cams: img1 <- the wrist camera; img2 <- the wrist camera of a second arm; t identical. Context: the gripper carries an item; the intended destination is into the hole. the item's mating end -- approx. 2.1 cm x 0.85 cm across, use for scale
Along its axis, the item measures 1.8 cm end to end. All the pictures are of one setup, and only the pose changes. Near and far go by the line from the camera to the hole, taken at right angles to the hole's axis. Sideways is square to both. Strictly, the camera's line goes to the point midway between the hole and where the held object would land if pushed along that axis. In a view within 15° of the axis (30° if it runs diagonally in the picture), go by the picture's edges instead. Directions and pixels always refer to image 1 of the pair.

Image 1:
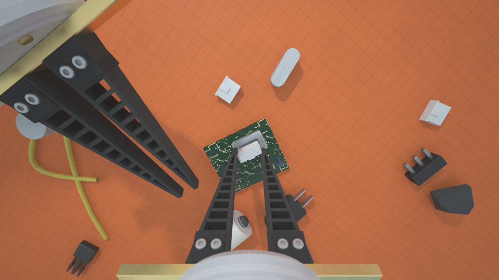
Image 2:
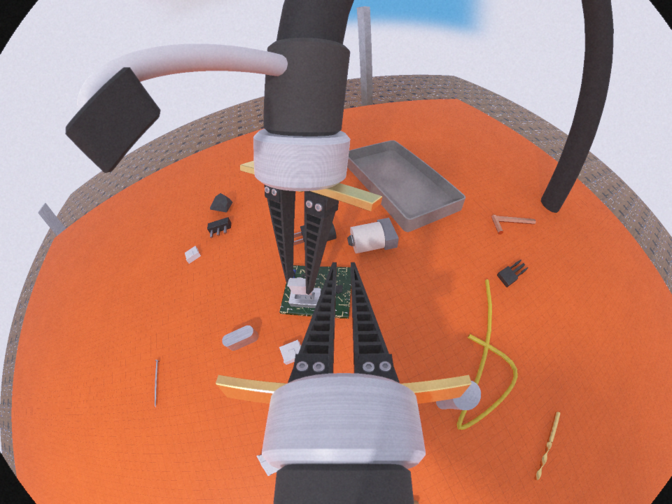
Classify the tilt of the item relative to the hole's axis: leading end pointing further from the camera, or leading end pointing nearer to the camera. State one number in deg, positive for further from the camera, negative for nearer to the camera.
0
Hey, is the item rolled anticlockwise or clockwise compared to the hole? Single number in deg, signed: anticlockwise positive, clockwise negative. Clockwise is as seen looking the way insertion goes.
0
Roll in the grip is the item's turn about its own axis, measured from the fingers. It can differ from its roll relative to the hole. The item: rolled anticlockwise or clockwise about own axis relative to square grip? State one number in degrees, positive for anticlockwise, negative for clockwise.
26

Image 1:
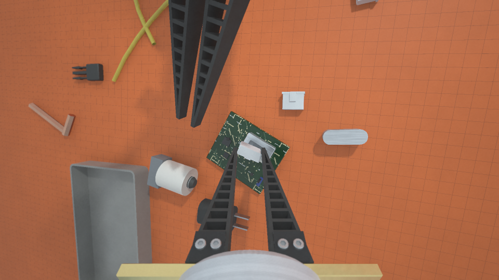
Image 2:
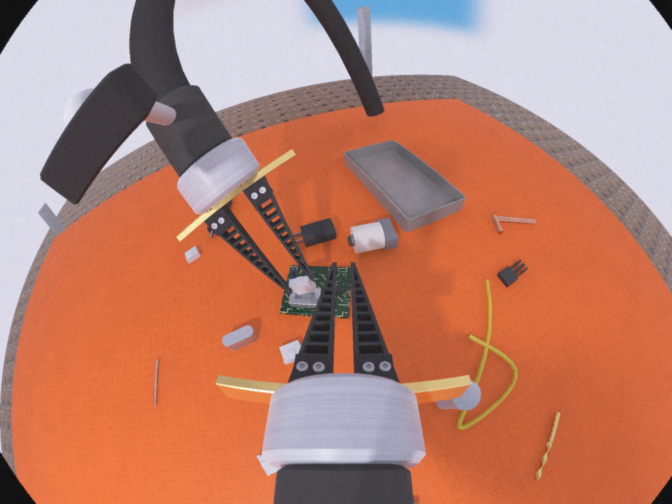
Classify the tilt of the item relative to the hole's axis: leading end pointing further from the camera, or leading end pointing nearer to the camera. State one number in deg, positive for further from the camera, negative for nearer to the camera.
11
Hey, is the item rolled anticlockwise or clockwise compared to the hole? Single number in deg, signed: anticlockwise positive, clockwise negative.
5
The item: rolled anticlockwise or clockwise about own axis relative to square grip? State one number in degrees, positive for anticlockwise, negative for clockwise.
-24

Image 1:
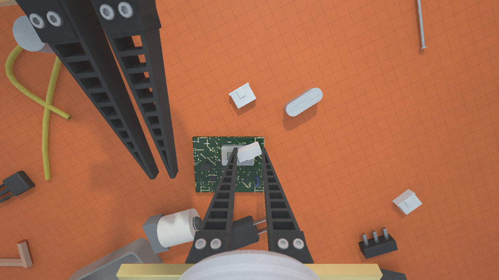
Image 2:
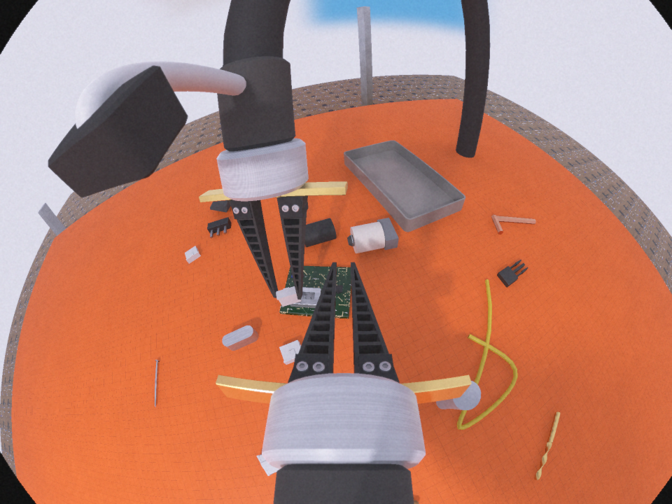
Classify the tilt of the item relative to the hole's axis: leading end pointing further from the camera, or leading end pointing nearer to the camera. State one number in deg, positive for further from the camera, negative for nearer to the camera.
-1
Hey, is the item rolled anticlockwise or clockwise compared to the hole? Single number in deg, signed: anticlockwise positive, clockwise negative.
22
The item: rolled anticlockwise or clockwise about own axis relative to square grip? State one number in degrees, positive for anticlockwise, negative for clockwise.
22

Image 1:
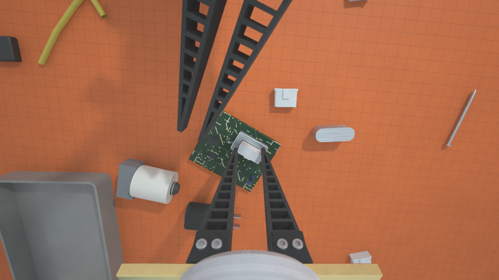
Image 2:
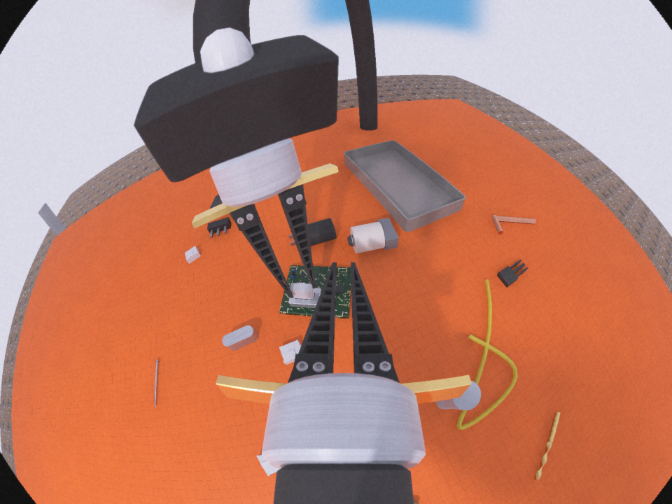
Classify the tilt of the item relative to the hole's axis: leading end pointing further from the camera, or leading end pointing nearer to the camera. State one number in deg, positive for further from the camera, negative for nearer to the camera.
0
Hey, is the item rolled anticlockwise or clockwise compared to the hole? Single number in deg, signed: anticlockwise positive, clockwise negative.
0
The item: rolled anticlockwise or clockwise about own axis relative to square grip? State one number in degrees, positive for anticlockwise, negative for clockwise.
-30

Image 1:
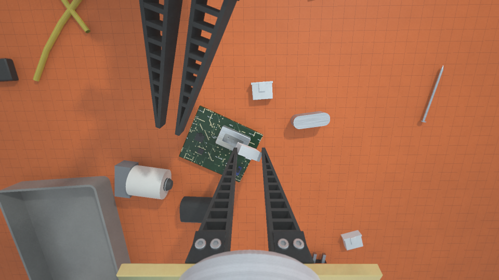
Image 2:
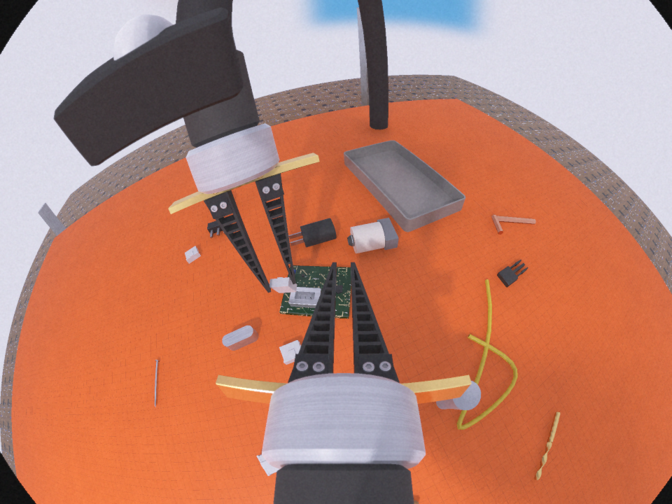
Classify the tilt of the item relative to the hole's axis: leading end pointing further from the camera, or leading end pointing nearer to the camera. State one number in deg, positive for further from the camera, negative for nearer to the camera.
6
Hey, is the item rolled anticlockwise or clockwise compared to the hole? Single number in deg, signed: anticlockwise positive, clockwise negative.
1
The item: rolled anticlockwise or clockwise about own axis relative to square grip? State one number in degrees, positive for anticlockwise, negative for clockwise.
-24

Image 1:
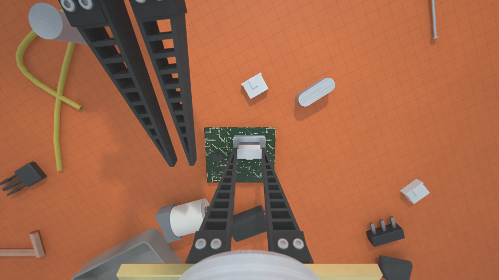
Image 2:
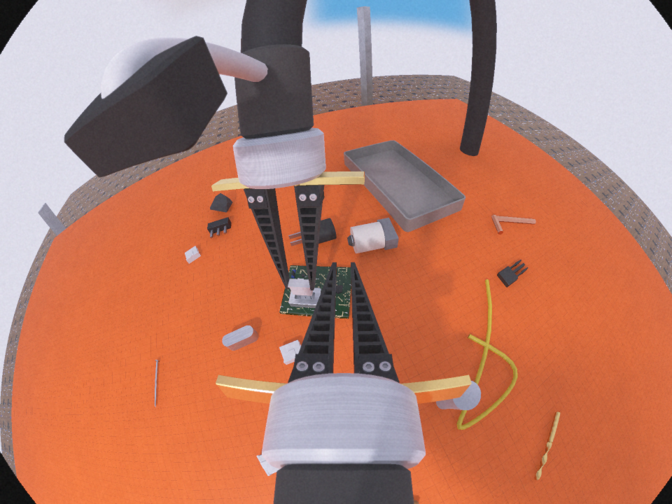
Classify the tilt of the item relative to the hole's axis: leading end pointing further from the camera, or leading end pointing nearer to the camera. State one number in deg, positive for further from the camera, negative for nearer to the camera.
0
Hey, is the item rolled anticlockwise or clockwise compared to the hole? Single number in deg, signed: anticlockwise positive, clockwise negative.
0
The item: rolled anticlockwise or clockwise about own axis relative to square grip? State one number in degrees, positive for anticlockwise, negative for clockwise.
0
